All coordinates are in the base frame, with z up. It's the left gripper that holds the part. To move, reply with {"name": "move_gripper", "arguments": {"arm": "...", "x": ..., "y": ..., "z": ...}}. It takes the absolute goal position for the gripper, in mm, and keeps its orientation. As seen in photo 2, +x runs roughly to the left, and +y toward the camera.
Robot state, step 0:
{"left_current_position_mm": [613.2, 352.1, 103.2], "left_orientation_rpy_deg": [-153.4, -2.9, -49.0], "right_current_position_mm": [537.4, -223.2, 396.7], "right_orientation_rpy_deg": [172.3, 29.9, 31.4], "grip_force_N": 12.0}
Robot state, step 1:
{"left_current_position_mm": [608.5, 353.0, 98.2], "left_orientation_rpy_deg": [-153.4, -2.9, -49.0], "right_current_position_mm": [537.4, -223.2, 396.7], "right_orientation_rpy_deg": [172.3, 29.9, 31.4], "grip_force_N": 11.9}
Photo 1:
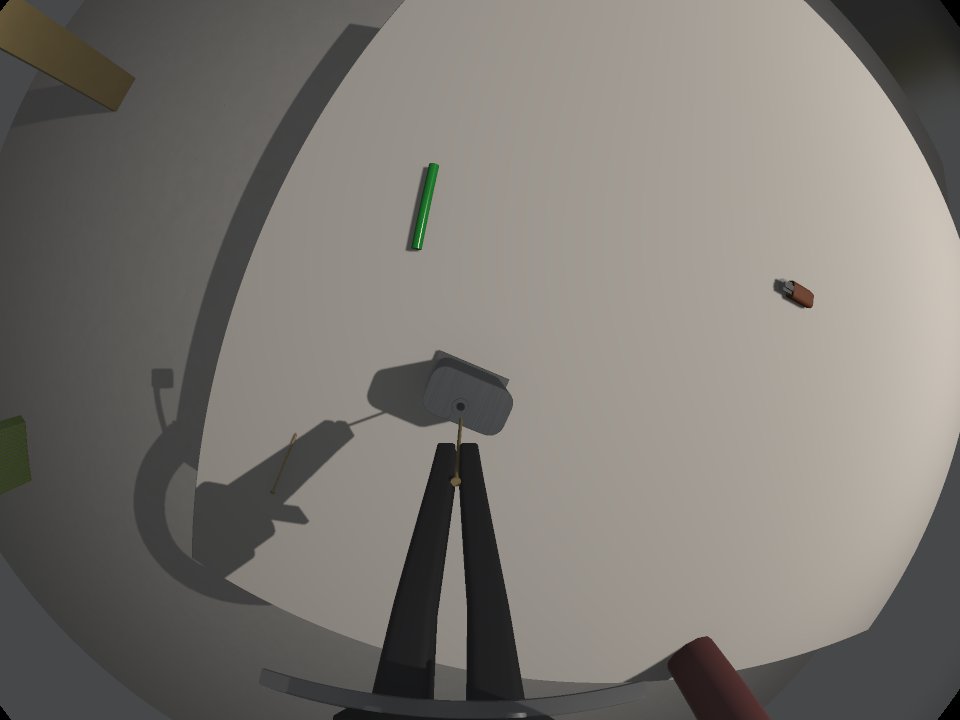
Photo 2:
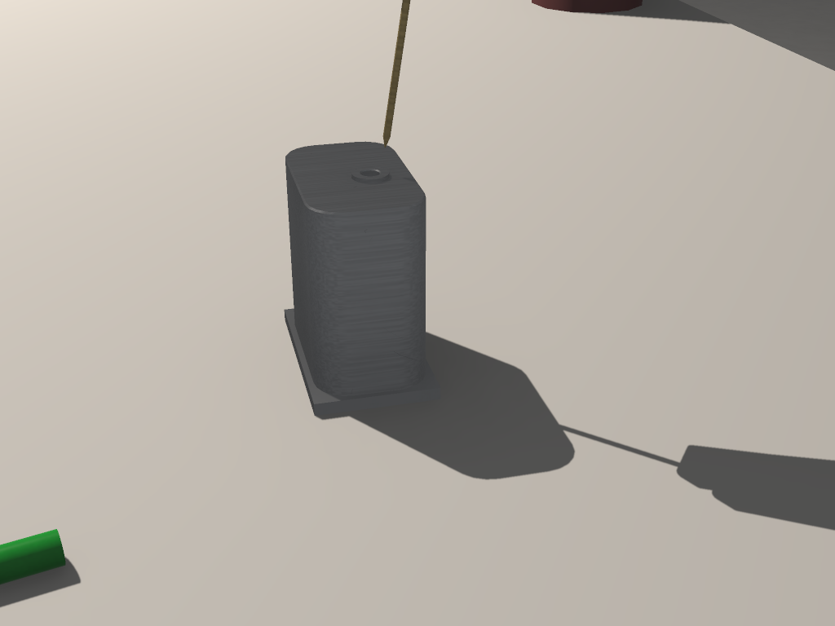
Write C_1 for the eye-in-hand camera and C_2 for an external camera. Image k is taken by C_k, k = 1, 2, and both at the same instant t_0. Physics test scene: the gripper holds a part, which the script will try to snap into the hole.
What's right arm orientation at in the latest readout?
[172.3, 29.9, 31.4]

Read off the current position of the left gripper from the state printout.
[608.5, 353.0, 98.2]
